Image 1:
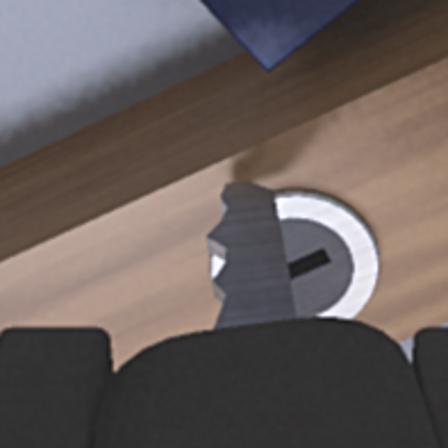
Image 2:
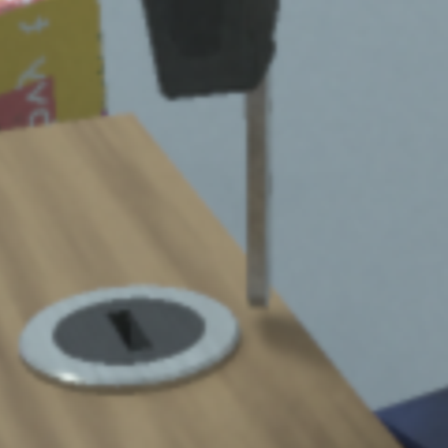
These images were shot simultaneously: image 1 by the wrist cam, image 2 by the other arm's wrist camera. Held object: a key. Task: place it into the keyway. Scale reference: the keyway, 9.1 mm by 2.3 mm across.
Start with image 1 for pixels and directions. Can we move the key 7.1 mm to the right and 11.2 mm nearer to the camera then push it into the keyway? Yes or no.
No. That move goes the wrong way. Tilt the key's rear end 5° to the left and 3° further from the camera, pivoting on its tip. Turn it 22° anticlockwise, as seen from its rear end. Move the key 7.1 mm to the right and 11.2 mm further from the camera. Then slide it straight in.
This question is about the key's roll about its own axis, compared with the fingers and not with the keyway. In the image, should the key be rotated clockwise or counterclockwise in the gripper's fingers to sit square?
clockwise
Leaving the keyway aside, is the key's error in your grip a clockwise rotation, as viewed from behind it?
No
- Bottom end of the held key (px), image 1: (237, 188)
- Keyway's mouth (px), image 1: (294, 269)
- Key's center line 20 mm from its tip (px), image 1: (247, 288)
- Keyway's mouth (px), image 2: (129, 330)
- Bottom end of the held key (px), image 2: (259, 301)
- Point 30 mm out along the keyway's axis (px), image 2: (108, 25)
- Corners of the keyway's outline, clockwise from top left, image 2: (105, 313), (128, 309), (153, 348), (129, 352)
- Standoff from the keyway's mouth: 0.3 mm
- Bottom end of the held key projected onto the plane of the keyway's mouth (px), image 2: (259, 303)
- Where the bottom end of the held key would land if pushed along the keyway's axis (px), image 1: (237, 187)
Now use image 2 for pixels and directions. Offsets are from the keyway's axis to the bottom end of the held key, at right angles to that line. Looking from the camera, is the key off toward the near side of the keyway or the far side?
Far side
